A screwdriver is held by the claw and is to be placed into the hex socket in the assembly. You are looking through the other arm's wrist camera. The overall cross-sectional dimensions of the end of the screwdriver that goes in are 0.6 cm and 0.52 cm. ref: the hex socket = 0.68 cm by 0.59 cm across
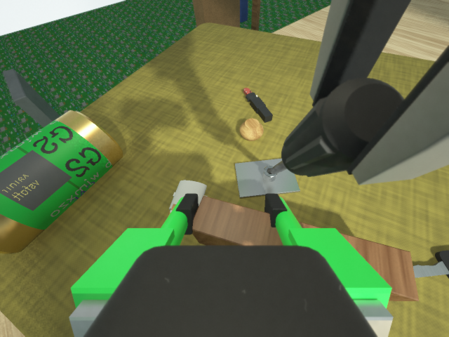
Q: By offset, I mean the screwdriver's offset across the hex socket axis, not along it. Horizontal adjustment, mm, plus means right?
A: -2.5 mm
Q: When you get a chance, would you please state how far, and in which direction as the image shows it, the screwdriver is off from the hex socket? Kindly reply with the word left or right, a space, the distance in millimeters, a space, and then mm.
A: right 2.5 mm
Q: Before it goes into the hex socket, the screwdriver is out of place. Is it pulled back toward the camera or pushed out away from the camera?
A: Pulled back
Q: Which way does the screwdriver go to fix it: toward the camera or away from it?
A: Away from the camera, 3.3 mm.
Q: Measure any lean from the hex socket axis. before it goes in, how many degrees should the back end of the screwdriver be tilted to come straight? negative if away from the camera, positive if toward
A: -27°
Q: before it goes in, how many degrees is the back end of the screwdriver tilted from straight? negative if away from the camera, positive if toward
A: +27°
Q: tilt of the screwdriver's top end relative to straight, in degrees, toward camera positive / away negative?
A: +27°
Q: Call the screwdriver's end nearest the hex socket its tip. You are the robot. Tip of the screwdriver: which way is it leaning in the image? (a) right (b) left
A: b
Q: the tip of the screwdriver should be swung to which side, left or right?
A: right
